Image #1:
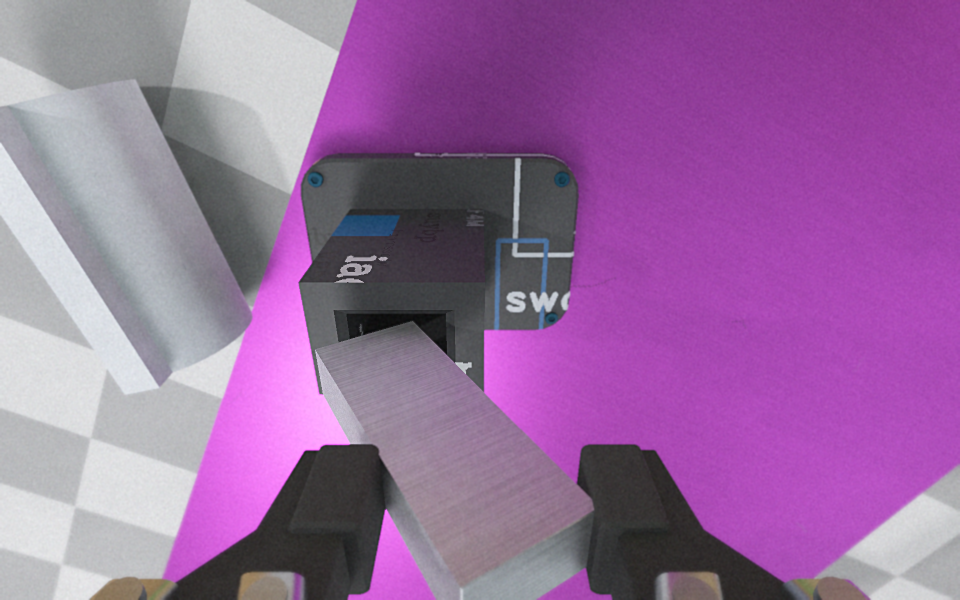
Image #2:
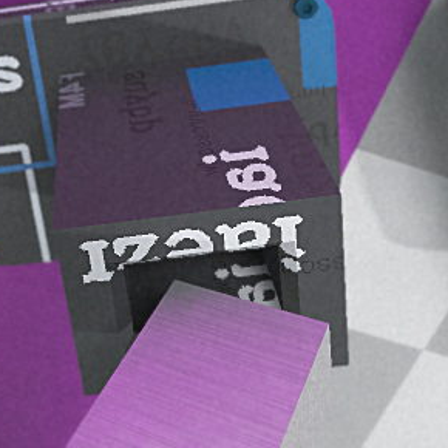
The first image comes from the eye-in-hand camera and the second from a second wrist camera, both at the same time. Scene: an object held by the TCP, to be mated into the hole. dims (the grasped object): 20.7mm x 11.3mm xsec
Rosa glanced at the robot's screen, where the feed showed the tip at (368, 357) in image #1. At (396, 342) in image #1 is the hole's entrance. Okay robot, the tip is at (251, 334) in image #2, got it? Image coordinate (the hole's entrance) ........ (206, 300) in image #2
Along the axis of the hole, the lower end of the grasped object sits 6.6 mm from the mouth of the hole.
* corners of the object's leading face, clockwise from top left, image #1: (314, 348), (412, 320), (415, 364), (323, 395)
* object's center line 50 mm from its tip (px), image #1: (502, 534)
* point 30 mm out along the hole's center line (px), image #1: (371, 438)
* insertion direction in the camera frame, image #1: [0.00, -0.47, 0.88]
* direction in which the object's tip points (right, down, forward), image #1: [-0.53, -0.39, 0.75]
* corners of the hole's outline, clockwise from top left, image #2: (123, 273), (281, 254), (286, 326), (134, 343)
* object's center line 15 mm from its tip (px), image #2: (206, 424)
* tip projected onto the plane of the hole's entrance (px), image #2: (241, 298)
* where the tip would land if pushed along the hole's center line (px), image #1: (374, 340)
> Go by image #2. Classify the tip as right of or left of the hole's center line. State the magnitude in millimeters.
right, 5 mm
